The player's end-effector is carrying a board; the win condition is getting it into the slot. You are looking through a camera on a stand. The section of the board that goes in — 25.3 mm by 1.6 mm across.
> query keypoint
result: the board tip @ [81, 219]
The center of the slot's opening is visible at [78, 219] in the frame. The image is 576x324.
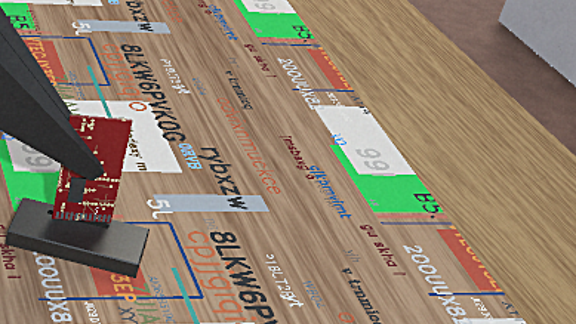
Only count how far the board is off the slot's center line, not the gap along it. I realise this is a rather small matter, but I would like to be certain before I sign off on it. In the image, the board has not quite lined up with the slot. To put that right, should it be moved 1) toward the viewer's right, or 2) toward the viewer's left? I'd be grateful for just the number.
2

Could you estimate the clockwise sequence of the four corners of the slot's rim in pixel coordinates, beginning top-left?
[48, 209], [109, 225], [108, 228], [47, 213]

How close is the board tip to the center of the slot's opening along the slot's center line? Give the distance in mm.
0.2 mm

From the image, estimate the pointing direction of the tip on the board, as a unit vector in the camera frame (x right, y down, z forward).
[-0.12, 0.79, 0.59]

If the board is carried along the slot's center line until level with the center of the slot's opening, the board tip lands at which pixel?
[81, 220]

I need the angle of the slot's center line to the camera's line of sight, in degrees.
55°

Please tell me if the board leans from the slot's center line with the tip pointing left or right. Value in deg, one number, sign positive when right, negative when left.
0

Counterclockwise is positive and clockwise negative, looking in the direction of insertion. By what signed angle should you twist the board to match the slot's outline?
-18°

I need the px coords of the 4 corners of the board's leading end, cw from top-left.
[51, 216], [110, 220], [111, 222], [52, 218]

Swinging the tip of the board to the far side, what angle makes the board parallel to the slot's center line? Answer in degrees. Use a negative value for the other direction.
0
